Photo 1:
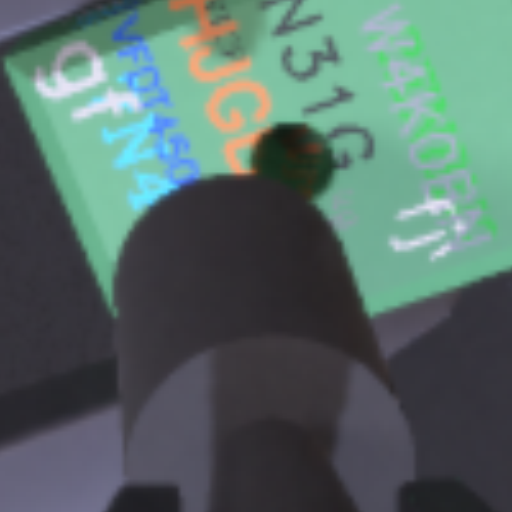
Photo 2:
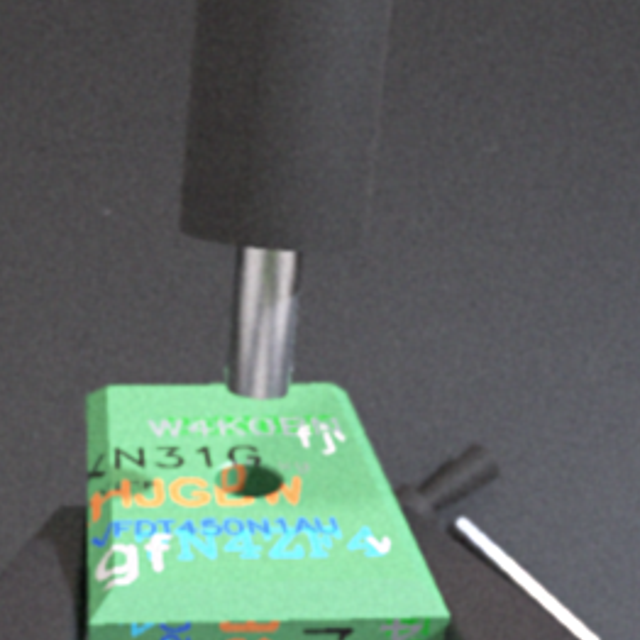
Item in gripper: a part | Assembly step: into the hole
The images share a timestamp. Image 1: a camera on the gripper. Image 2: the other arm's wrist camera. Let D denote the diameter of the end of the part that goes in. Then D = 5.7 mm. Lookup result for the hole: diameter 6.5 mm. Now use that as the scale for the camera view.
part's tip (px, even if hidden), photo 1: (218, 224)
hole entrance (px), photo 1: (292, 163)
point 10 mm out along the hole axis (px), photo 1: (281, 200)
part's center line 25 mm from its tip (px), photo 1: (243, 342)
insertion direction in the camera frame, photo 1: [0.16, -0.25, 0.95]
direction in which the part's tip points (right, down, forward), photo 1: [-0.01, -0.26, 0.97]
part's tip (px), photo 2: (256, 390)
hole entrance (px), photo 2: (247, 478)
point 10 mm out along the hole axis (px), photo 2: (252, 385)
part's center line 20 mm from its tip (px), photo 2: (277, 166)
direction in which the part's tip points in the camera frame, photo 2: [-0.06, 0.97, 0.22]
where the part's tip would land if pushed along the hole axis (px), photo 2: (251, 504)
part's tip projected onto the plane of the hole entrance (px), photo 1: (235, 179)

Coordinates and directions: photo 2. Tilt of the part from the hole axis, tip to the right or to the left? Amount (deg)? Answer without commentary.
2 deg left

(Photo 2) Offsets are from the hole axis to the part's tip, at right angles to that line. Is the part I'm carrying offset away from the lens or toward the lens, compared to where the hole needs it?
It's offset toward the lens.

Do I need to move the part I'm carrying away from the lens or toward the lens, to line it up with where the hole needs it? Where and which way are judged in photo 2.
I need to move it away from the lens.

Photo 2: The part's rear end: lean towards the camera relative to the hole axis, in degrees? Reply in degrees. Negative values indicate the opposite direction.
-10

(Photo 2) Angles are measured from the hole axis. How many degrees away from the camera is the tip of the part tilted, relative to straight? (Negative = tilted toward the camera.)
-10°

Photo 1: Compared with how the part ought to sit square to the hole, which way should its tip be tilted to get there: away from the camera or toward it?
Toward it

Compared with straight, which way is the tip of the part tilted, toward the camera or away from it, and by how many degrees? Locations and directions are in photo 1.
Away from the camera, 3°
